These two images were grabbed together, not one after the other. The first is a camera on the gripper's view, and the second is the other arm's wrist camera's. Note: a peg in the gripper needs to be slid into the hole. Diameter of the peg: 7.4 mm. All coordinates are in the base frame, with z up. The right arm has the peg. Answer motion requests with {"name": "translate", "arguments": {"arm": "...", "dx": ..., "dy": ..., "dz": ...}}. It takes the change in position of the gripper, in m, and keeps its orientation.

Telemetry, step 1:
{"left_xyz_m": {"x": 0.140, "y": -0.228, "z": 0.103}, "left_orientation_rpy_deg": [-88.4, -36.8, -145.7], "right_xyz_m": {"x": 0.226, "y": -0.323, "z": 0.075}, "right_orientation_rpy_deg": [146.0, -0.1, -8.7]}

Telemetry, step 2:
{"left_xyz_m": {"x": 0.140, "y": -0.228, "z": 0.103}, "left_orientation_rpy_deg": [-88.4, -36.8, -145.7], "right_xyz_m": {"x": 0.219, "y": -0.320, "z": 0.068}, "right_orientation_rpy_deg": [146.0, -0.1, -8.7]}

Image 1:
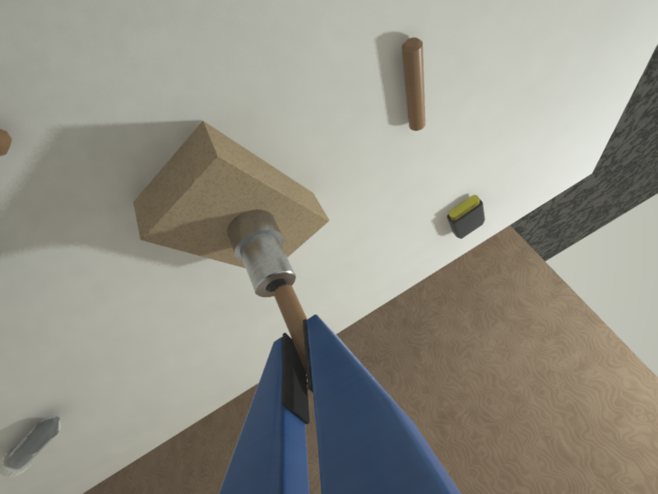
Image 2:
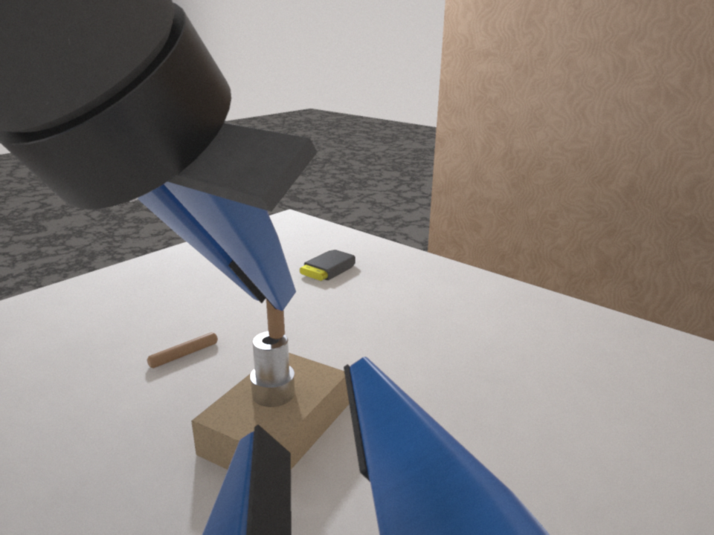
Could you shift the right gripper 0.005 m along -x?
{"name": "translate", "arguments": {"arm": "right", "dx": -0.005, "dy": 0.000, "dz": 0.000}}

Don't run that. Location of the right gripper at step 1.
{"x": 0.226, "y": -0.323, "z": 0.075}
